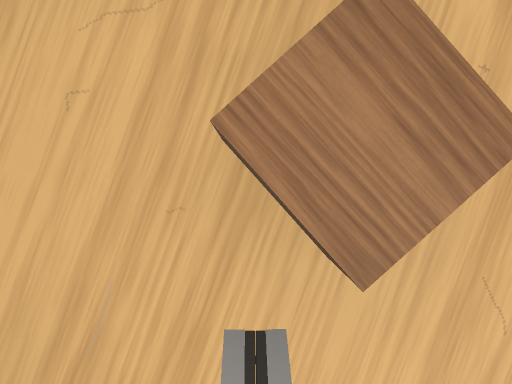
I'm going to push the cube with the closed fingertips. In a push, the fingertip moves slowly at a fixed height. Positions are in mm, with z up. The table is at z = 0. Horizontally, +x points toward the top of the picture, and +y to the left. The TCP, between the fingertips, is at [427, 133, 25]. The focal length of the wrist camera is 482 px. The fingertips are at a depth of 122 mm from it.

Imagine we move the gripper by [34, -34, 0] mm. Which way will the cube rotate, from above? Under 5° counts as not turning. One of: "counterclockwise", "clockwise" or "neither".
counterclockwise
